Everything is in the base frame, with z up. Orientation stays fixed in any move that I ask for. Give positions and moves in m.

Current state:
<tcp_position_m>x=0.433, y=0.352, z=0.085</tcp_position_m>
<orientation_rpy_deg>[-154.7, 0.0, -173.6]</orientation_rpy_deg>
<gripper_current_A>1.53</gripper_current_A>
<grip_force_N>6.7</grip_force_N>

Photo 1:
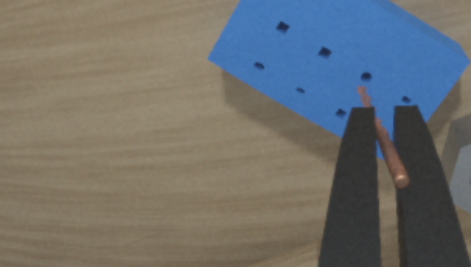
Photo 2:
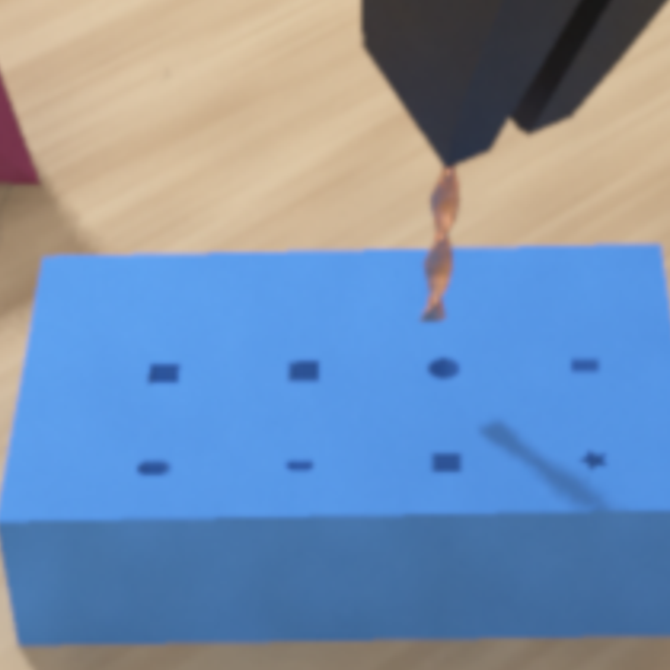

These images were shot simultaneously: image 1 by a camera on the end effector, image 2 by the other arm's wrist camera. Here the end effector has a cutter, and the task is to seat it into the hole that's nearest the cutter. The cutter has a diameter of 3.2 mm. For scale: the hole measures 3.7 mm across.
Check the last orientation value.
[-154.7, 0.0, -173.6]
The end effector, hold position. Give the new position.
x=0.433, y=0.352, z=0.085
